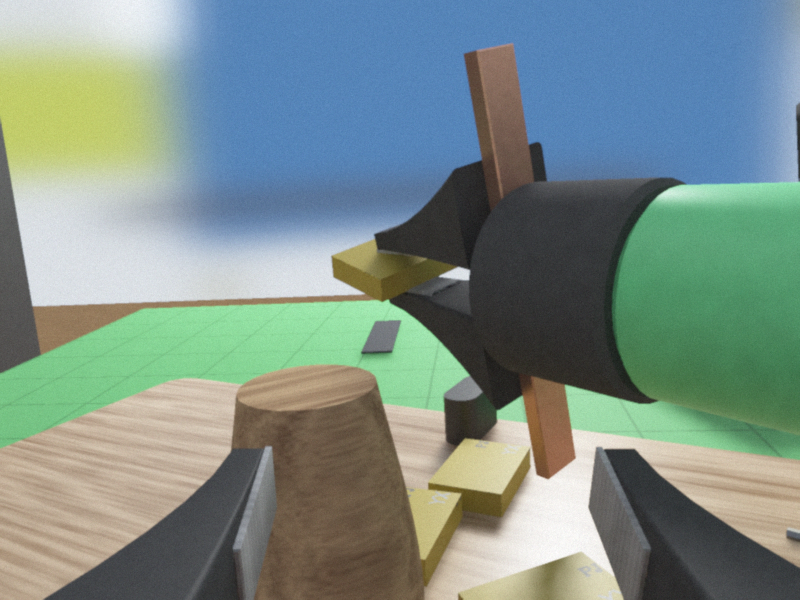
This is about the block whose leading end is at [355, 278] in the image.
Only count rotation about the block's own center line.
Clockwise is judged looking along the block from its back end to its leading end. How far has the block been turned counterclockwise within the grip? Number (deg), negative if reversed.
15
